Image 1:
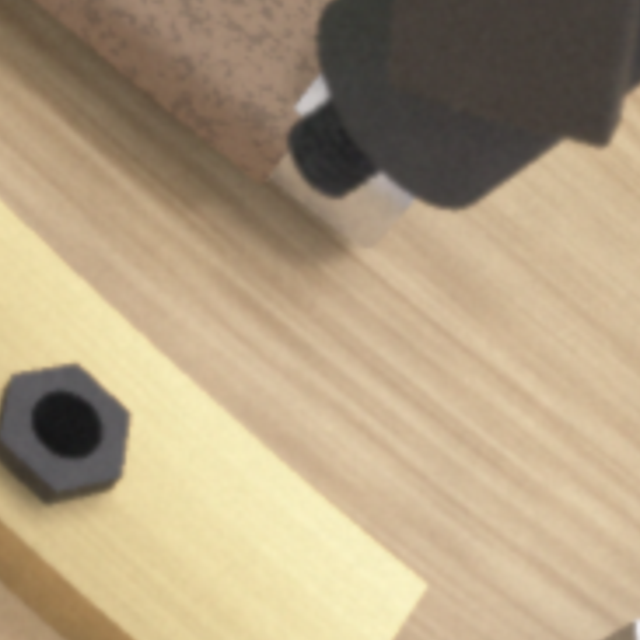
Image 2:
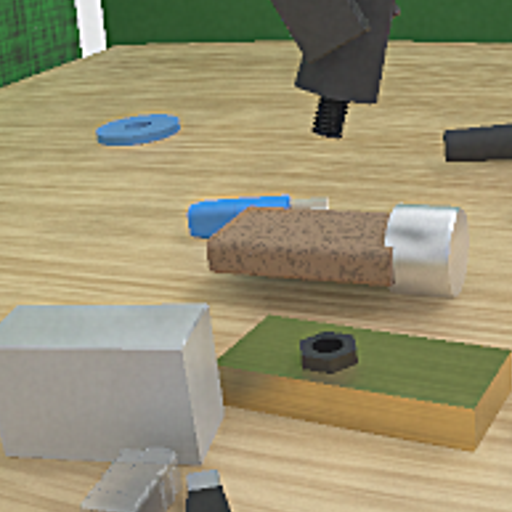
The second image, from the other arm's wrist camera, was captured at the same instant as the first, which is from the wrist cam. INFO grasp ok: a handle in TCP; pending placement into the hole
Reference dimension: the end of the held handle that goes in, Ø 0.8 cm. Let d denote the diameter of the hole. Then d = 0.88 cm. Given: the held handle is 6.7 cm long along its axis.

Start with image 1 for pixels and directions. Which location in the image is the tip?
(318, 160)
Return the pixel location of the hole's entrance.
(67, 424)
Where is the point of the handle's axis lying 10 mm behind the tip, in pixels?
(401, 102)
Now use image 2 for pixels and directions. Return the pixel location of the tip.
(326, 134)
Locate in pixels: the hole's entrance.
(327, 345)
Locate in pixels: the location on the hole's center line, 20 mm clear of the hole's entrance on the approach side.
(321, 276)
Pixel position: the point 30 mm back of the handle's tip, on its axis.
(353, 15)
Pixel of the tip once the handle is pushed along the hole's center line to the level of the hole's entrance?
(343, 345)
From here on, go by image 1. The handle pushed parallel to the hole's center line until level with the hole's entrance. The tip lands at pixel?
(98, 444)
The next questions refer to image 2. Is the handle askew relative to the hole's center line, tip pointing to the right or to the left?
Left
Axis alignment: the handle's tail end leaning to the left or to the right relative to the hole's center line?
Right
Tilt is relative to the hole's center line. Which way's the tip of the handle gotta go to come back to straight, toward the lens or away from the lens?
Away
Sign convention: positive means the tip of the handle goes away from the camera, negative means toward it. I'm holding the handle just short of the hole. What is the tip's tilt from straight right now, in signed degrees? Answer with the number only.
-3
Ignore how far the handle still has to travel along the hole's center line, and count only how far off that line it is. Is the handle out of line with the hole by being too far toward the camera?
Yes
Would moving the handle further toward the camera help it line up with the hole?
No
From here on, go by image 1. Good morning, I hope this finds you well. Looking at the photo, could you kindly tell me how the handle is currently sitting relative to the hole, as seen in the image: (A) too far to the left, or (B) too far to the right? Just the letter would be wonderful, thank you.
B
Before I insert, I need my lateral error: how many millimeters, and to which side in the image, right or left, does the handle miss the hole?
4.2 mm, right
